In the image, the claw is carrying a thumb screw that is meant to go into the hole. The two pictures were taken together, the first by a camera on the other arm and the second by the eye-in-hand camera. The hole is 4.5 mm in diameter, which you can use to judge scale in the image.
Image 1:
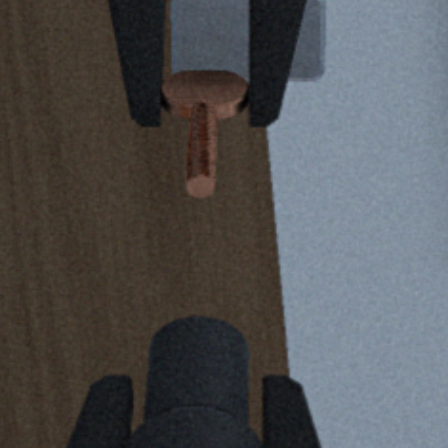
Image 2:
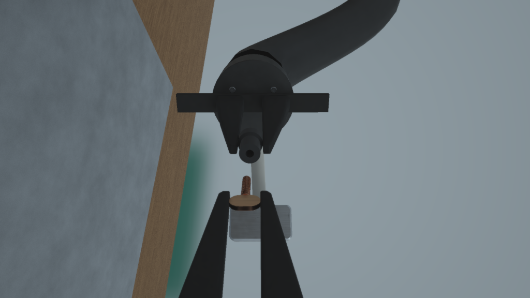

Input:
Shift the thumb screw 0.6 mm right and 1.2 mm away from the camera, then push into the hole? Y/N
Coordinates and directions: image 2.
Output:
No. That move goes the wrong way. Move the thumb screw 0.6 mm right and 1.2 mm towards the camera. Then guide it straight in.
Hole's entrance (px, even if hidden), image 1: (199, 350)
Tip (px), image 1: (200, 187)
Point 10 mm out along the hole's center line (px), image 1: (201, 289)
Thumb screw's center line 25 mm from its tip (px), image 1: (205, 77)
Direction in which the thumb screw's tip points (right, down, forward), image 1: [0.00, 0.65, -0.76]
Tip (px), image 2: (246, 179)
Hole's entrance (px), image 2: (249, 153)
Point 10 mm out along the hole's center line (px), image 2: (249, 161)
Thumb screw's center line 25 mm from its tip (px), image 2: (244, 208)
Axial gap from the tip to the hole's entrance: 27.8 mm
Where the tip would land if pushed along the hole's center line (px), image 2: (248, 155)
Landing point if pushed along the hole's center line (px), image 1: (192, 344)
